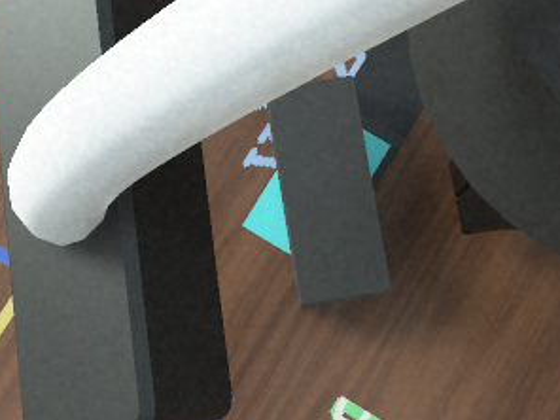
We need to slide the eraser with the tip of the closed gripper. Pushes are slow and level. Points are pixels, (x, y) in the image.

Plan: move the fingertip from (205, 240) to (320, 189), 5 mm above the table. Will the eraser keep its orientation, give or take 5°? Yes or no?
Yes
